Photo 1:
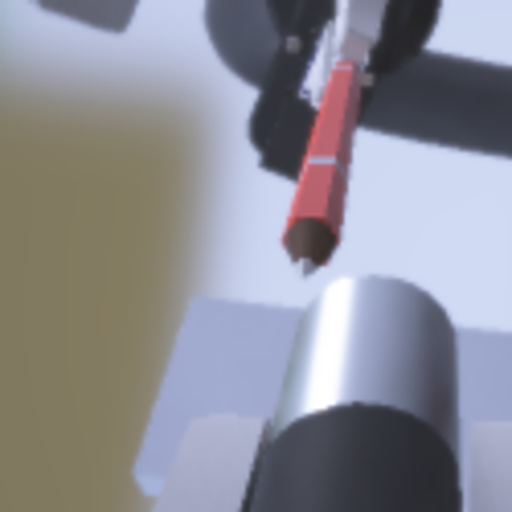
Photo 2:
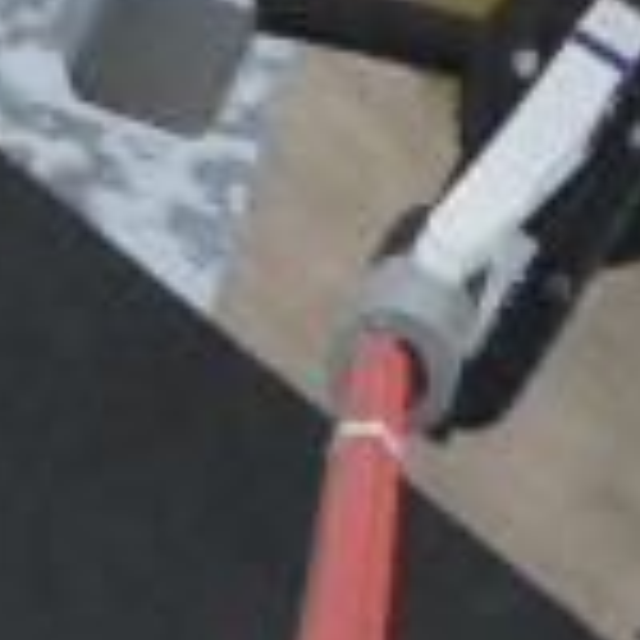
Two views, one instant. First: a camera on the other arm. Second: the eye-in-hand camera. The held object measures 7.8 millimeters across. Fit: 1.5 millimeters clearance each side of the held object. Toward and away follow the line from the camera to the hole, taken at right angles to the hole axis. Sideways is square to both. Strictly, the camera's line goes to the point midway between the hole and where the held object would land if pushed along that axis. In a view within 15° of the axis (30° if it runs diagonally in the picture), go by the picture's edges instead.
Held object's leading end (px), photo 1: (303, 276)
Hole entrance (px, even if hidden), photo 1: (376, 347)
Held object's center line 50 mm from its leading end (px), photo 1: (326, 167)
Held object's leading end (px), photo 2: (381, 327)
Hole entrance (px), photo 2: (390, 374)
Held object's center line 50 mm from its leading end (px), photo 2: (360, 488)
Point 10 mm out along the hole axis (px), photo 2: (380, 401)
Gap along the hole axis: 9.6 mm
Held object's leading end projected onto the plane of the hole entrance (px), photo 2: (391, 303)
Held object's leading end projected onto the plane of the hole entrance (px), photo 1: (293, 314)

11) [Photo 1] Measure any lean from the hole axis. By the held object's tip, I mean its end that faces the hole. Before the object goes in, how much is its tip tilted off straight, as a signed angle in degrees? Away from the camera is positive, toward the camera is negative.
-6°

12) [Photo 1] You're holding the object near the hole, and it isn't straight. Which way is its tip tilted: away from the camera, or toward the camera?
toward

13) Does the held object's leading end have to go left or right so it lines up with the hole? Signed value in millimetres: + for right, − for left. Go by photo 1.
9.8

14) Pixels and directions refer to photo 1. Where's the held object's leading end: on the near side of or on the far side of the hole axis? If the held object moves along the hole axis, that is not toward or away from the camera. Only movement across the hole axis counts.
Near side

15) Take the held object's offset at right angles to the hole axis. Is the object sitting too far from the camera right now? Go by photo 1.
No

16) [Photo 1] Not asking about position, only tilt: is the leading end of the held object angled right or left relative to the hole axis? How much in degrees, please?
Right, 2°

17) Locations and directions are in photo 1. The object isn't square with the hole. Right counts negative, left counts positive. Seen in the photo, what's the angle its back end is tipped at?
2°

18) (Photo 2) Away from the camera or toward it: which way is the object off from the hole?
toward
